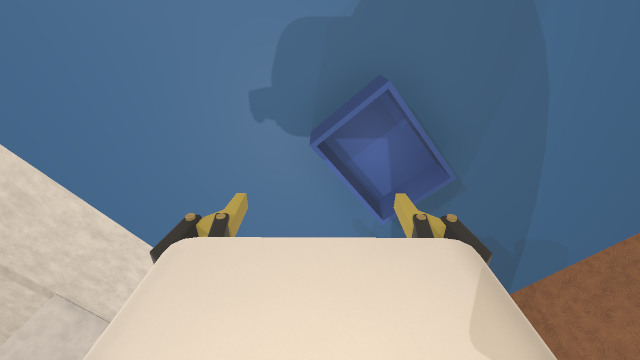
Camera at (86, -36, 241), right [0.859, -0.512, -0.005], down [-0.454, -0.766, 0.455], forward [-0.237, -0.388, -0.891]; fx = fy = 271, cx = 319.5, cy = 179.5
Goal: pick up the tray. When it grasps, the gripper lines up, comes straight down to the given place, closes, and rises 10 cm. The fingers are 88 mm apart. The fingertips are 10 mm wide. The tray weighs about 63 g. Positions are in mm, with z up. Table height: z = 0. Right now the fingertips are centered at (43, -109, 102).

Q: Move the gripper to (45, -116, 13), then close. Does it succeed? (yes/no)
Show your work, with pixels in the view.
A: Open fingertips: (278, 153) and (376, 153)
Their height above the table: 13 mm
Way in: clear.
The fingers overlap it by 24 mm from their tips.
Width at the pads: 14 mm
Once gripped, the pads press on it head-on.
Weight: about 63 g
Center of mass: (379, 152), 45 mm horizontally from the middle of where it's gripped
The pads can hold that.
Answer: yes

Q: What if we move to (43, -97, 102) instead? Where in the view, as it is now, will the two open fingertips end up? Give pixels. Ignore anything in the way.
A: (234, 185) and (386, 185)

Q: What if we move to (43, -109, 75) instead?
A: (256, 179) and (385, 180)

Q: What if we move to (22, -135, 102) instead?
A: (246, 243) and (381, 244)

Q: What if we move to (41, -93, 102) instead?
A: (227, 180) and (381, 180)

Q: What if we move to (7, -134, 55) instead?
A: (245, 211) and (353, 212)

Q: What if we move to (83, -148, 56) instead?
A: (334, 184) and (448, 184)

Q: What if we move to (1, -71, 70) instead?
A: (176, 161) and (304, 161)
